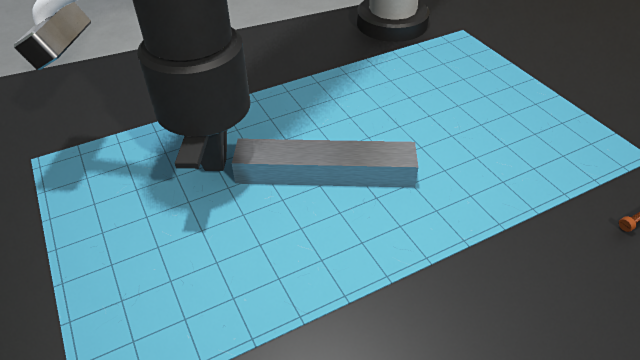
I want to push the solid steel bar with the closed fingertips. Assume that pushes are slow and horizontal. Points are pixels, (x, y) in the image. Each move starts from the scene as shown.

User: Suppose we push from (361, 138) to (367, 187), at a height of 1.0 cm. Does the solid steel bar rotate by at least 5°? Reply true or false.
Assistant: true

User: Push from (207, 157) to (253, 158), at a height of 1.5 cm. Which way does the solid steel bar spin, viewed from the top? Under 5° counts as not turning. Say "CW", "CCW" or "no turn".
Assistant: no turn

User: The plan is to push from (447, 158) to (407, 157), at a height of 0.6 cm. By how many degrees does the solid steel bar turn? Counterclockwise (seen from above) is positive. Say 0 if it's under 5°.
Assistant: 0

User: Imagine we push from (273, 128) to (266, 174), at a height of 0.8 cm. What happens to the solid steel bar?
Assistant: It slides, and turns counterclockwise by about 25° (seen from above).

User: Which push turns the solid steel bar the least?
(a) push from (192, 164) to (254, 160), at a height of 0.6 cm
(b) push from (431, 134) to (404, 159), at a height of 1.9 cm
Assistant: (a)

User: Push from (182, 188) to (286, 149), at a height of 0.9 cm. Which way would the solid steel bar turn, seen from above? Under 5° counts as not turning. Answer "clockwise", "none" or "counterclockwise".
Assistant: clockwise

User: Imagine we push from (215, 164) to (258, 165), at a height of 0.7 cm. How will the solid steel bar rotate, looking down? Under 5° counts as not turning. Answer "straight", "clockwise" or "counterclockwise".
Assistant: straight

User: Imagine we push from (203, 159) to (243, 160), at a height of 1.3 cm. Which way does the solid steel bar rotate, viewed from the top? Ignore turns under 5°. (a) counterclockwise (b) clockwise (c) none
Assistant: c

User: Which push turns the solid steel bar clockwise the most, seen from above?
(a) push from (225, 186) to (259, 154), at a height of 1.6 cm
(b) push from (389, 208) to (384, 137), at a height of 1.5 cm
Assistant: (a)
